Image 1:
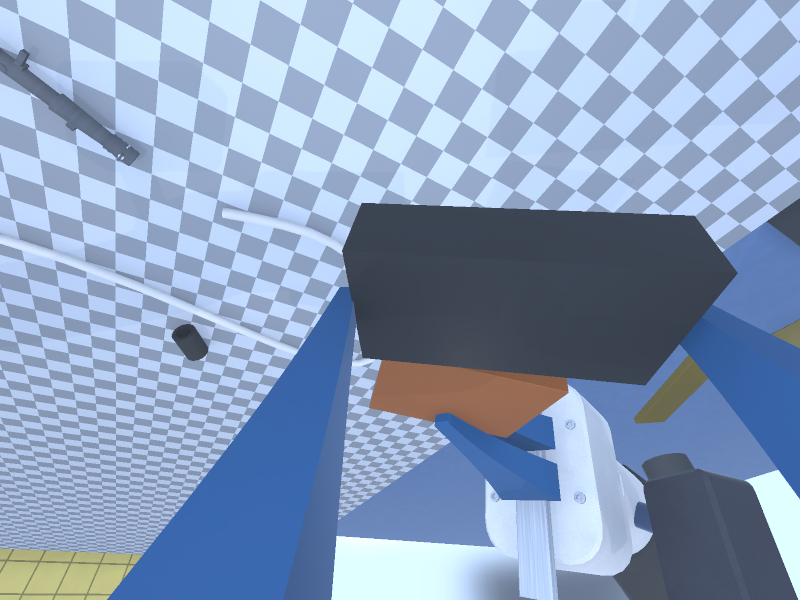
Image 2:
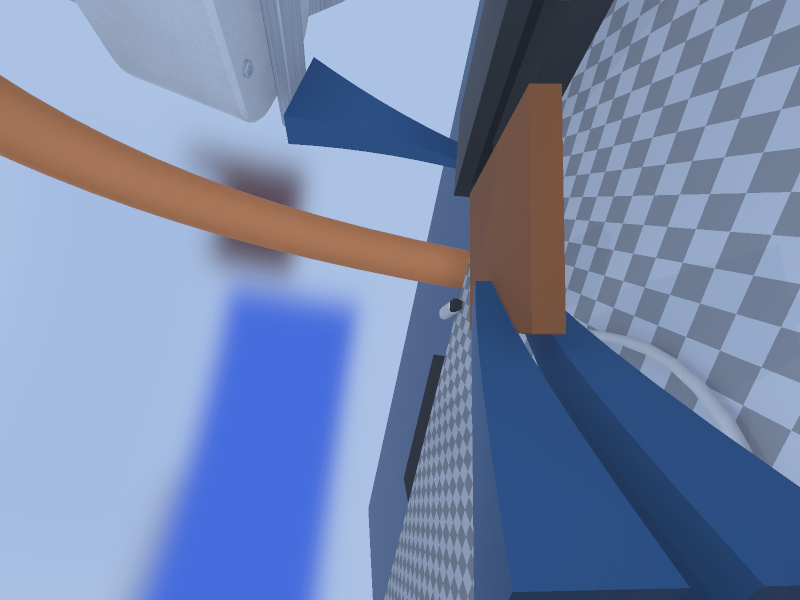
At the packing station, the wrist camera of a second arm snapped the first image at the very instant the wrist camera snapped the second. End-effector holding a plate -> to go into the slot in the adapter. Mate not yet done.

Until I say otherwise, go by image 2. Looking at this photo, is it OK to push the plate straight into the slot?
No. Swing the plate's rear end 2° left and 14° closer to the camera, pivoting on its leading end. Move the plate 0.8 mm right and 3.2 mm closer to the camera. Then guide it straight in.
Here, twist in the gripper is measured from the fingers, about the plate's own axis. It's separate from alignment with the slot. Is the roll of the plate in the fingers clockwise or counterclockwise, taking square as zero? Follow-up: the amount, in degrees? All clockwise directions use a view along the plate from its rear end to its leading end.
1° counterclockwise
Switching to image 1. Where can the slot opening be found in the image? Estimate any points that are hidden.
(492, 347)
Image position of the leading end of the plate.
(478, 363)
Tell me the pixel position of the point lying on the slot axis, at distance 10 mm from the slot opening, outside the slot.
(488, 365)
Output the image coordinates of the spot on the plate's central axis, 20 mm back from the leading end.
(459, 388)
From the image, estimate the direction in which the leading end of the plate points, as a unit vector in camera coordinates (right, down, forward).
[0.17, -0.58, -0.79]
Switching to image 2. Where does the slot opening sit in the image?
(506, 119)
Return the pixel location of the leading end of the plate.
(502, 154)
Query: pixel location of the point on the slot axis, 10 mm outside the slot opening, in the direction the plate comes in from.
(505, 149)
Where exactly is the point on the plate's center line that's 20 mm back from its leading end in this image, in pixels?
(502, 224)
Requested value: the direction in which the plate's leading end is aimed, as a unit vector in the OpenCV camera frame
[0.01, -1.00, 0.06]
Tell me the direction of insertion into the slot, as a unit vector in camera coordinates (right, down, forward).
[0.11, -0.95, 0.29]
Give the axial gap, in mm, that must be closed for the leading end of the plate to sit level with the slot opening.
9.1 mm
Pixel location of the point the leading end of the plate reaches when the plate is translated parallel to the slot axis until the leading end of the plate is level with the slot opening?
(503, 128)
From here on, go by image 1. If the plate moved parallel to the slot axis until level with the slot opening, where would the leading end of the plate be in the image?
(482, 346)
